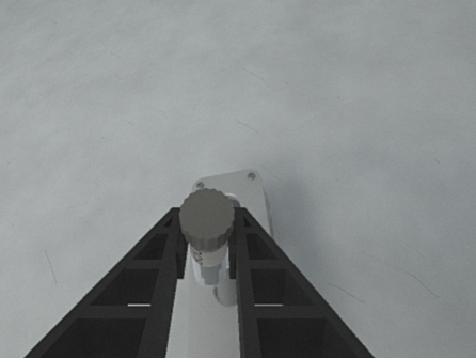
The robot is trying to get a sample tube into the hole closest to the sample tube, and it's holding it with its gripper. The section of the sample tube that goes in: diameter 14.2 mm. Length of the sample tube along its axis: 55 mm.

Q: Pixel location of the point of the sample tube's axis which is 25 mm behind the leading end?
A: (209, 249)
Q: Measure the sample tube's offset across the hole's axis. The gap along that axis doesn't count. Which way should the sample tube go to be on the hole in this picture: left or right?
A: right
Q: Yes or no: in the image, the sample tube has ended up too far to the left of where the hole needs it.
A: Yes
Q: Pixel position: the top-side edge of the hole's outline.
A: (230, 267)
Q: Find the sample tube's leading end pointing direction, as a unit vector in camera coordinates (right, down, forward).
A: [0.00, 0.71, 0.71]
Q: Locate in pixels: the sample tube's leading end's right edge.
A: (224, 271)
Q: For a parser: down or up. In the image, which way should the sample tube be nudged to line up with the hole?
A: down
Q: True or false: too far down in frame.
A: False
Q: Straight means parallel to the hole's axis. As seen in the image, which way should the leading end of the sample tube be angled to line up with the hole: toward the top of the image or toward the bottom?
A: top
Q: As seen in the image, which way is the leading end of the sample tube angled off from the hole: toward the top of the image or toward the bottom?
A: bottom
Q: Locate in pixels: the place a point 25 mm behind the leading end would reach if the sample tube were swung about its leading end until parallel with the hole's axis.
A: (192, 252)
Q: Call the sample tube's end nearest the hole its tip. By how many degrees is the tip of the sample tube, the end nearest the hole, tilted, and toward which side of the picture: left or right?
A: 16° to the left
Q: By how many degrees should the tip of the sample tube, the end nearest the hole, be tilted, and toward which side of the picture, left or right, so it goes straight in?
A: 16° to the right
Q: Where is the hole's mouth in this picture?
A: (230, 285)
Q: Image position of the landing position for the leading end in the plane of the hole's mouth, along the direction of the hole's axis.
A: (218, 280)
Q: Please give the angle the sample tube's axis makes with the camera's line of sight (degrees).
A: 18°
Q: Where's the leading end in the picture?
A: (210, 271)
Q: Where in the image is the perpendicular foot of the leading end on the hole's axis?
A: (223, 277)
